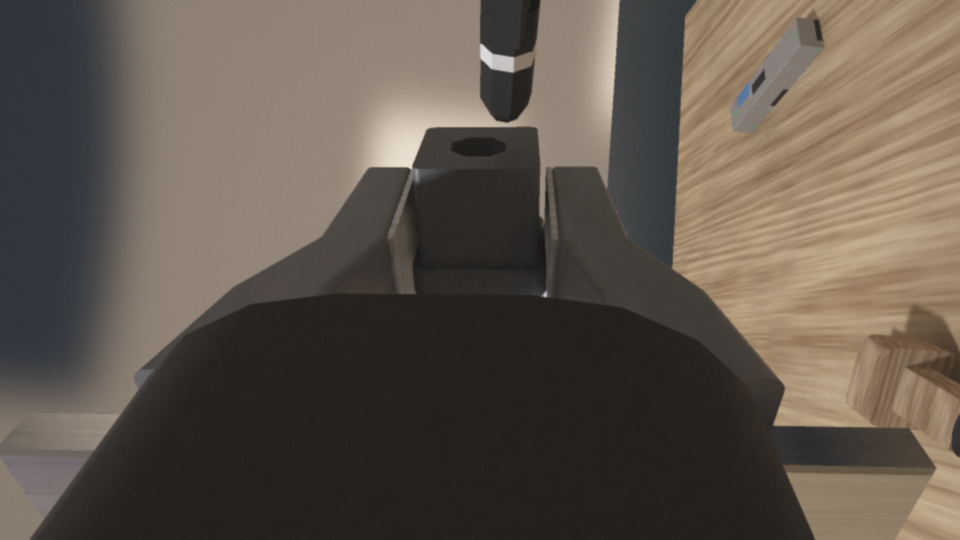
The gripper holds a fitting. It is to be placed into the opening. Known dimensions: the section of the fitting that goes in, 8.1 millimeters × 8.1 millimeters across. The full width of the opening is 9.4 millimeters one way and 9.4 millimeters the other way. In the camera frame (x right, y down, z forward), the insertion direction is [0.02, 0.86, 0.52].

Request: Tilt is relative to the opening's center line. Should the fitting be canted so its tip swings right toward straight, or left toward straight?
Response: Right

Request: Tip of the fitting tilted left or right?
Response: Left

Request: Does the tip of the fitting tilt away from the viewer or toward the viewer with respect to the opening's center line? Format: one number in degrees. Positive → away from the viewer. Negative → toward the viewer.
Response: 21

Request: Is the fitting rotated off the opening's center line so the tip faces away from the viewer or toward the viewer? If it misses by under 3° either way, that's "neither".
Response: away

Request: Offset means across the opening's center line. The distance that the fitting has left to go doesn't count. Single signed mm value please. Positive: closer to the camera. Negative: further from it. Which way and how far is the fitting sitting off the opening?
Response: -2.4

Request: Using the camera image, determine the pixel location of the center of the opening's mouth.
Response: (479, 146)

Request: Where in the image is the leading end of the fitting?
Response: (504, 113)

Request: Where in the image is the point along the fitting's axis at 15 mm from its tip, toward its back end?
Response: (509, 33)

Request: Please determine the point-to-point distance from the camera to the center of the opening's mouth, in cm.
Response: 10.7 cm

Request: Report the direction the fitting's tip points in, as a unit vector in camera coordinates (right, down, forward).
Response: [-0.02, 0.62, 0.79]

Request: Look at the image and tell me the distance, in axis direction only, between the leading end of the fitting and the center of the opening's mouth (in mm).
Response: 4.9 mm

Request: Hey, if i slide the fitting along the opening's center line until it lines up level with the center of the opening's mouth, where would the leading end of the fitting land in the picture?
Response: (505, 141)

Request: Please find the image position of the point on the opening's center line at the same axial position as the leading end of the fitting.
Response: (478, 118)
